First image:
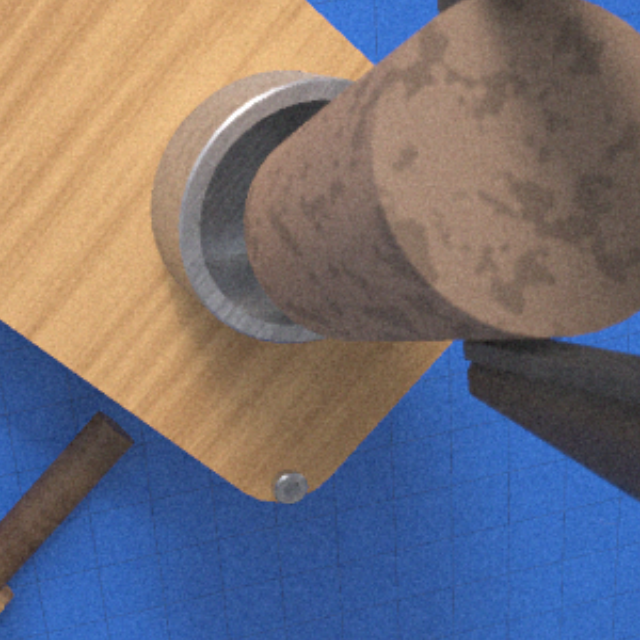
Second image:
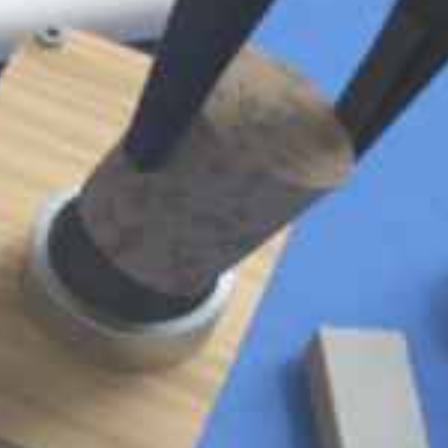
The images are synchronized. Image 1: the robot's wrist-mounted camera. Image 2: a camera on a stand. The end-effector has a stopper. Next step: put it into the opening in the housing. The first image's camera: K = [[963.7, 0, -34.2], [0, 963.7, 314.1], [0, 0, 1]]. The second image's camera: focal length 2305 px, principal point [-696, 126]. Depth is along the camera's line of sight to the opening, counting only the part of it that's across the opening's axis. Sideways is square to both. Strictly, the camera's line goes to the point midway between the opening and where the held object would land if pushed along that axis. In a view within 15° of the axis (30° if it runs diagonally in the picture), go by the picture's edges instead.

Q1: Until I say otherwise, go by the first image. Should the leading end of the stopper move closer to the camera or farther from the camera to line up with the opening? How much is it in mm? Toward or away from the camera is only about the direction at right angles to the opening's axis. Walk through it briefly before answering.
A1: The first image: leading end at [351, 230], opening at [310, 216]
The second image: leading end at [147, 231], opening at [133, 253]
Let g be the gap along the axis, d the offset away from the first image's camera, and s the offset downward in the first image
s ≈ -0.7 mm
In the first image it looks 5.4 mm out along the axis: 0.49 g + 0.87 d = 5.4
In the second image it looks 4.8 mm out along the axis: 0.61 g - 0.78 d - 0.14 s = 4.8
Solving: g = 9.1 mm, d = 1.1 mm
Final answer: Closer, 1.1 mm
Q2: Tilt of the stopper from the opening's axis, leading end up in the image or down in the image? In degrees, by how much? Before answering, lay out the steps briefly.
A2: Leading end at [351, 230]
30 mm back along its center line: [495, 177]
If it were straight, that would be at [494, 295]
The difference has a component of 109.7 px up in the image
At about 10.06 px/mm, that's 109.7 / 10.06 = 10.9 mm
Its tail end leans asin(10.9 / 30) = 21° that way, so its leading end points down in the image
Final answer: Down, 21°
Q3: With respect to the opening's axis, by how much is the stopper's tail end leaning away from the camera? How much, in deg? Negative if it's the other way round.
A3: -11
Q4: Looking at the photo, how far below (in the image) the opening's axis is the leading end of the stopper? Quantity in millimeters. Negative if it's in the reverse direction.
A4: -0.7
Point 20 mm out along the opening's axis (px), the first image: [385, 252]
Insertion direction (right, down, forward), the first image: [-0.12, -0.31, 0.94]
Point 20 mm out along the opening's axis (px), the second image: [157, 192]
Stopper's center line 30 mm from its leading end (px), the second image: [246, 135]
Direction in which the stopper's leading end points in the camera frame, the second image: [-0.35, 0.62, 0.70]
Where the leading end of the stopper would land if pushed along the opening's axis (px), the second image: [136, 258]
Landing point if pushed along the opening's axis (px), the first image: [319, 215]
